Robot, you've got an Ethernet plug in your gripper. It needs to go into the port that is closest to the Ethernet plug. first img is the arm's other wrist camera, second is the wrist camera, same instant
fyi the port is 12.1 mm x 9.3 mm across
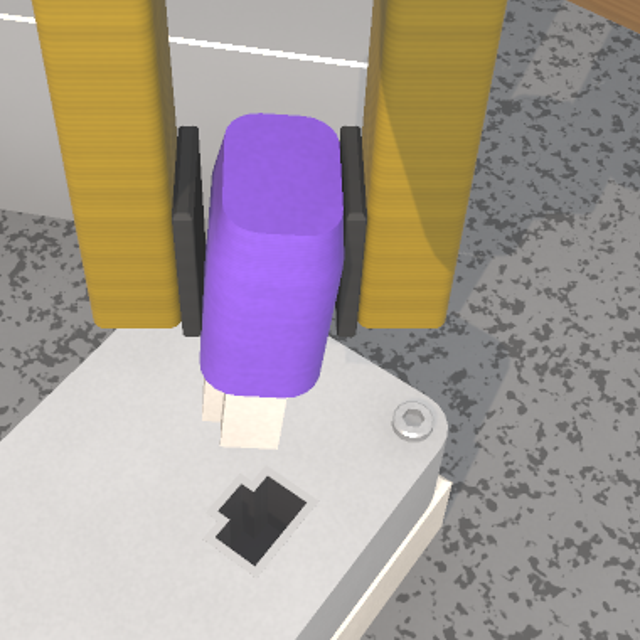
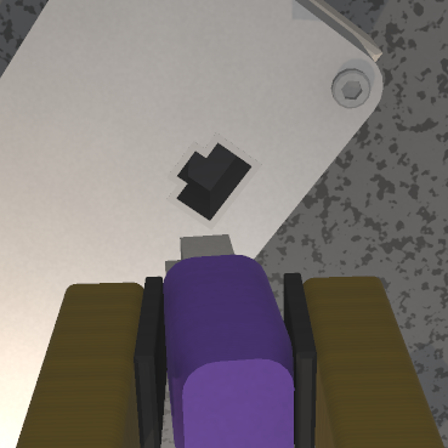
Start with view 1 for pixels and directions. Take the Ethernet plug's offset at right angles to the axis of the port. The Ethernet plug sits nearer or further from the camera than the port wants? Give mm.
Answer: Nearer, 2 mm.
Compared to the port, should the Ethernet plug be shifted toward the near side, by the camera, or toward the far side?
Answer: Toward the far side, 2 mm.
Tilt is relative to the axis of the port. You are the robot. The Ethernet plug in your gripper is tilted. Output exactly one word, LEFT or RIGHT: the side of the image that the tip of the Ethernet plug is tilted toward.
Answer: LEFT
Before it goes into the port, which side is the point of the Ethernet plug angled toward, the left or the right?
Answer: It's angled toward the left.
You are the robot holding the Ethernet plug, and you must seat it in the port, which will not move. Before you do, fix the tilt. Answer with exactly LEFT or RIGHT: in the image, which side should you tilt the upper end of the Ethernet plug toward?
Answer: LEFT
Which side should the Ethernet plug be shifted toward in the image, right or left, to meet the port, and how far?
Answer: Right, 1 mm
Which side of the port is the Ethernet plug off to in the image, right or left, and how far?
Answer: Left, 1 mm
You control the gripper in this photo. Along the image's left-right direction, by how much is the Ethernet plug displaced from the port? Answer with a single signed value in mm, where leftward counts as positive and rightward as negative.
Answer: +1 mm
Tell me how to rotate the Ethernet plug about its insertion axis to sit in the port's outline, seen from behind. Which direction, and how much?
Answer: Clockwise, 37 degrees
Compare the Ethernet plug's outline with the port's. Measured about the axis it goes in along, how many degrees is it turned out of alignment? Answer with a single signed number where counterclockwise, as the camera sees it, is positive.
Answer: +37 degrees
